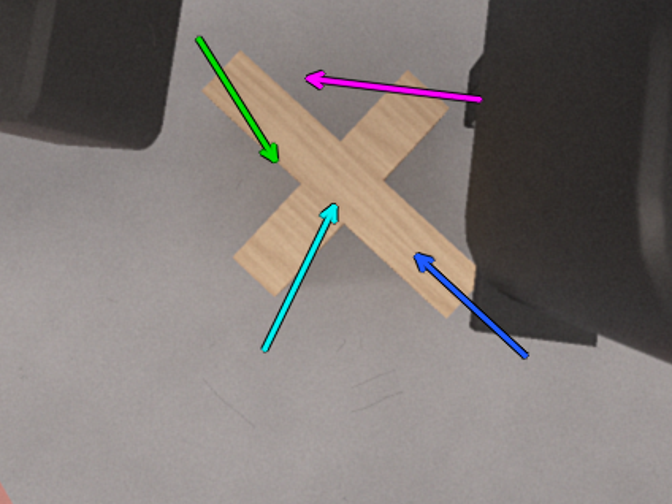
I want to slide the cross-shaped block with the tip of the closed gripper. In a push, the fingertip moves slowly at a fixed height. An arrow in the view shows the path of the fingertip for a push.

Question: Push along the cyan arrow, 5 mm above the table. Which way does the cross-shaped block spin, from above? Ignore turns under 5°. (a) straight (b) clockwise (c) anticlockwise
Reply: b
